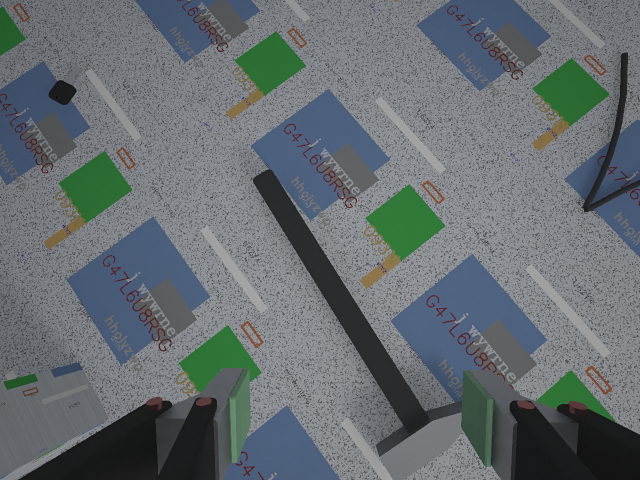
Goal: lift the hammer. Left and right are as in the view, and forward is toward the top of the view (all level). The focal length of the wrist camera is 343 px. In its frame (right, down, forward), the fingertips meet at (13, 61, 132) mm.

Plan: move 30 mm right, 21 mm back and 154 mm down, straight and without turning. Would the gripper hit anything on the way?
No
